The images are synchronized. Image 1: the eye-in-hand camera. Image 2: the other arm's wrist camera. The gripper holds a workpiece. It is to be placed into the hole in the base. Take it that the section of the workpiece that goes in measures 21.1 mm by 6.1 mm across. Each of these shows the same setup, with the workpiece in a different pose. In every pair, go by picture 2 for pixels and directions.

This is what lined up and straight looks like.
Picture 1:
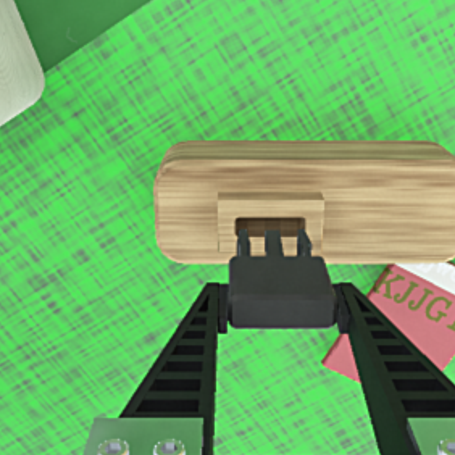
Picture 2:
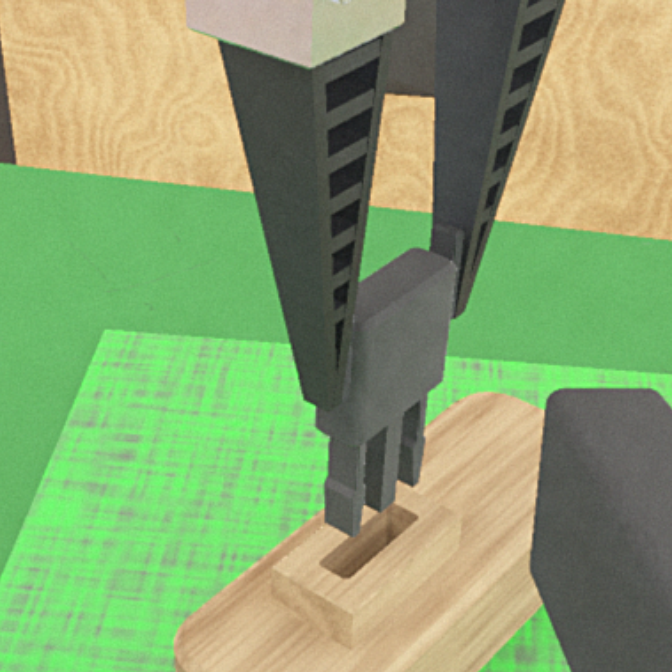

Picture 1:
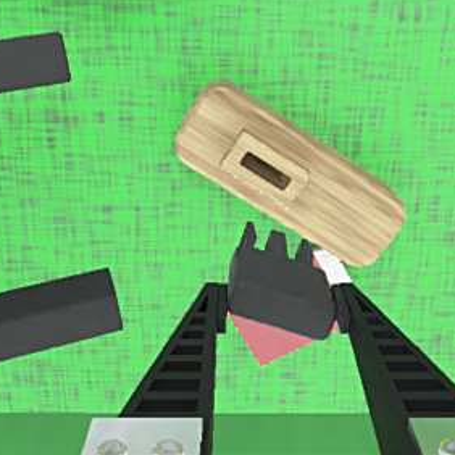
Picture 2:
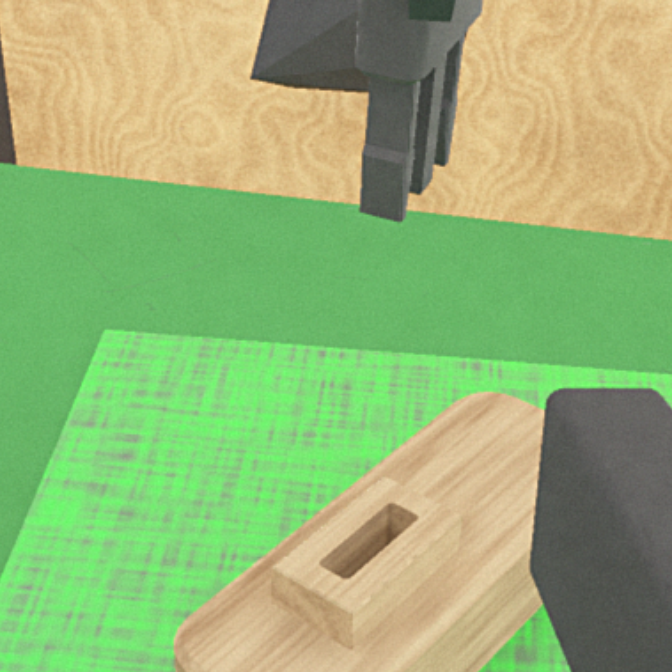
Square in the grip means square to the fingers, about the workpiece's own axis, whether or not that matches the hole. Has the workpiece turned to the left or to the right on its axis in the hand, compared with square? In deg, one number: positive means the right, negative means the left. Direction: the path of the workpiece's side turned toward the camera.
-19
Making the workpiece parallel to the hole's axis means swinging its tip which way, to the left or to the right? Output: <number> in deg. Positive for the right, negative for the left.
1
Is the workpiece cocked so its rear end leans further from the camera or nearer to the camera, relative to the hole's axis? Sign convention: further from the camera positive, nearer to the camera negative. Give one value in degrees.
-2
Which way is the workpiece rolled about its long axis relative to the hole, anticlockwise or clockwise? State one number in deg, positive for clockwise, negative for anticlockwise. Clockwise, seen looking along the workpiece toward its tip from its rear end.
-14
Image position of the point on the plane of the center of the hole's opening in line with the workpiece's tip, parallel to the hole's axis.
(375, 547)
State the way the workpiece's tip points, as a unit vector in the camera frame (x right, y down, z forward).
[-0.01, 0.73, 0.68]

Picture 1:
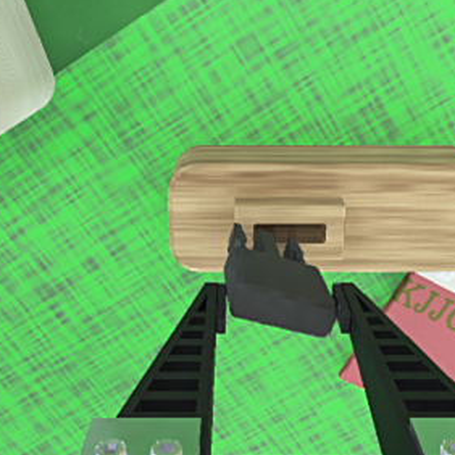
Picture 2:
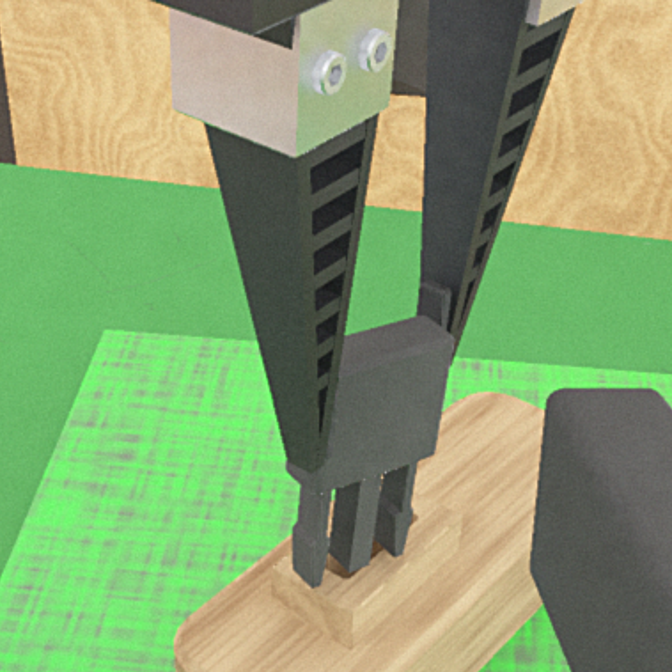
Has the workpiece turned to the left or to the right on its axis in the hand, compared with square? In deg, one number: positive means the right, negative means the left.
-18
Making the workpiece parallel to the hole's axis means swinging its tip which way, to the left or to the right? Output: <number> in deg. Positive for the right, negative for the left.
3
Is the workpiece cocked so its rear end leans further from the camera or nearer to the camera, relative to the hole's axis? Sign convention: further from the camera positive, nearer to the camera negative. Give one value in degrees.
4
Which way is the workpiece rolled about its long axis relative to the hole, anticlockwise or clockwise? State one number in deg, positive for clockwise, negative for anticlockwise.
18
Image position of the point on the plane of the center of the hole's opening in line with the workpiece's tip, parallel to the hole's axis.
(347, 567)
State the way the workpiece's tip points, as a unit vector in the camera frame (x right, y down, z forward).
[-0.06, 0.79, 0.61]
